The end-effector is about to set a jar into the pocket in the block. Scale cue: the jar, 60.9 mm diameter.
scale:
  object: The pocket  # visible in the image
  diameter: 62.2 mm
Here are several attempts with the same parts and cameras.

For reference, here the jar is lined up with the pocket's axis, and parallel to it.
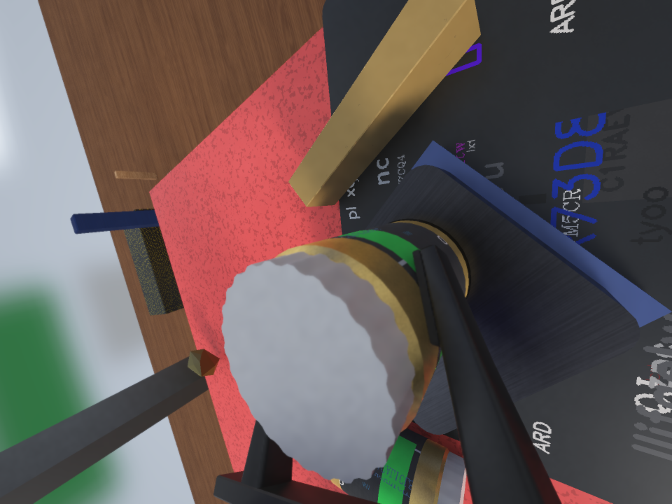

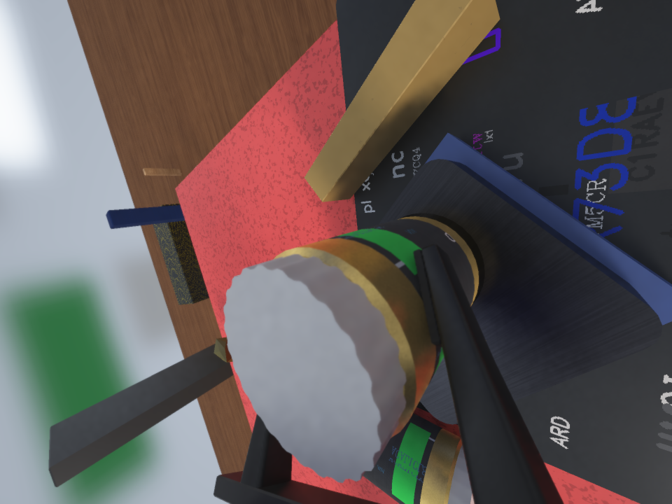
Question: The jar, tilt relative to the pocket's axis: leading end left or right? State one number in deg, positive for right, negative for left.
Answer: 0
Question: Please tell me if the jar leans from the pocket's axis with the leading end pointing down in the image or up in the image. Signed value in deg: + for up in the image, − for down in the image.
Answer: 0
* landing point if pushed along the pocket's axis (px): (421, 267)

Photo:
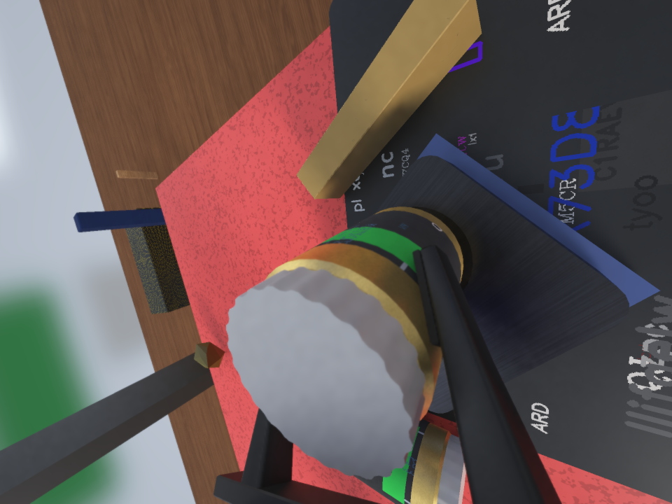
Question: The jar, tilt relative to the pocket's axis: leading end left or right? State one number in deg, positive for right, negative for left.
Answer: -4
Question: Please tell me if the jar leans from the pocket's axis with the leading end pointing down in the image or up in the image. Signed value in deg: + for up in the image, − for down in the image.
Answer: 8
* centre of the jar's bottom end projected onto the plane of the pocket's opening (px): (409, 256)

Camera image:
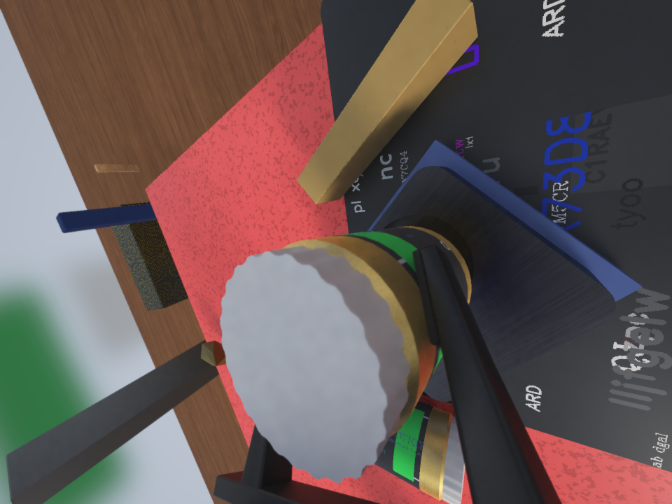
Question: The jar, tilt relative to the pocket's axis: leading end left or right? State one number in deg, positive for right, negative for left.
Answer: 5
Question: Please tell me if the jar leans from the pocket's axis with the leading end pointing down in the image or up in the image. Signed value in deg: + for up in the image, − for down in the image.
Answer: -7
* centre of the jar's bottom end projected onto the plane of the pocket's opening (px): (420, 268)

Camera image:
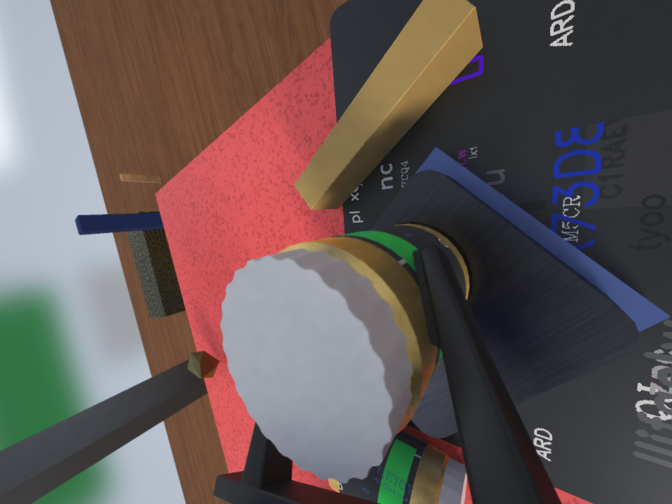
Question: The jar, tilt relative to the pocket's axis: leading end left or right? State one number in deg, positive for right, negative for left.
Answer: 0
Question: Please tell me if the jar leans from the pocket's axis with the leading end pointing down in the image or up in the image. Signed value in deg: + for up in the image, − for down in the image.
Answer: 0
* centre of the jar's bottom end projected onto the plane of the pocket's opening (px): (411, 276)

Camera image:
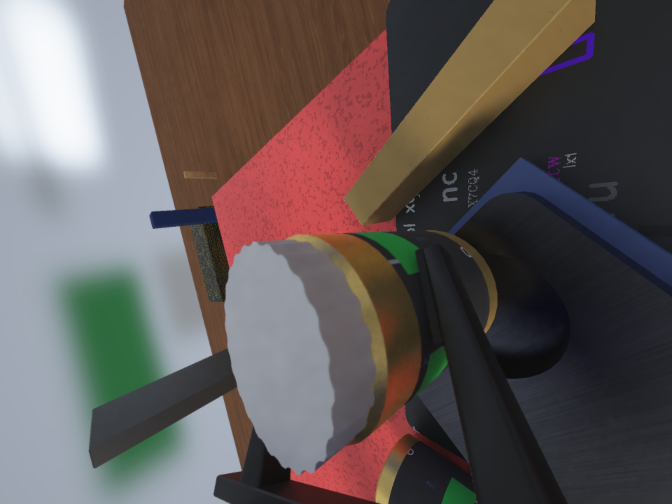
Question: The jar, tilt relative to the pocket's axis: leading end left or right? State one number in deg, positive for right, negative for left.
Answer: 4
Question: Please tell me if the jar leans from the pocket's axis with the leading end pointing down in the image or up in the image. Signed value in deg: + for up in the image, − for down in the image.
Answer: -6
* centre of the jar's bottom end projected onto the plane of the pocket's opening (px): (437, 285)

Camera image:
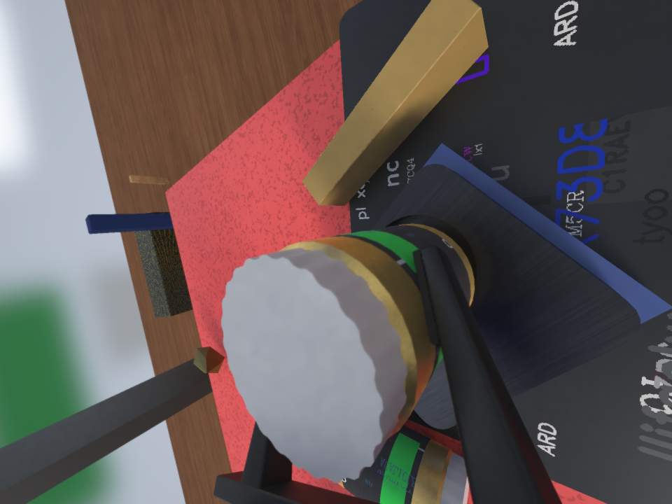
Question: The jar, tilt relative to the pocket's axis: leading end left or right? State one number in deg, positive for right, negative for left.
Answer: 1
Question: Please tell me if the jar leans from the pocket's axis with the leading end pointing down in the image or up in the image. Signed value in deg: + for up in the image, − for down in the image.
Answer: 1
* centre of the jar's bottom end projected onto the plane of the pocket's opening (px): (418, 274)

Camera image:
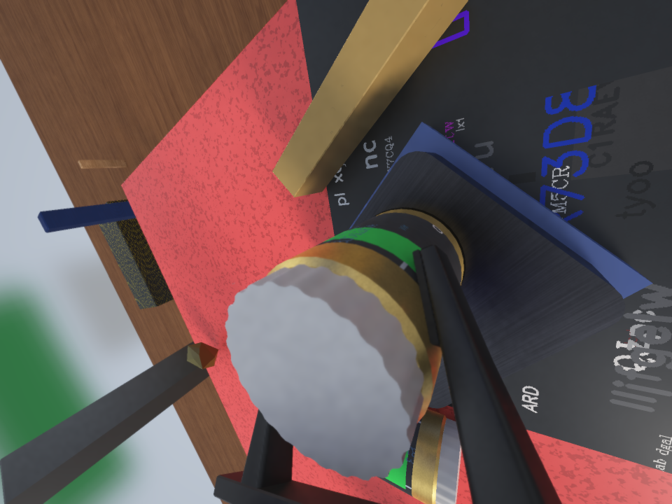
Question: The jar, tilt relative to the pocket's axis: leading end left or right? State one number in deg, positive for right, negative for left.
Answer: 0
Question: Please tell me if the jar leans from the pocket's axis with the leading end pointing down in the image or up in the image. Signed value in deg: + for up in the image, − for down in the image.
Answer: 0
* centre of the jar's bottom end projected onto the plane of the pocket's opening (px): (403, 262)
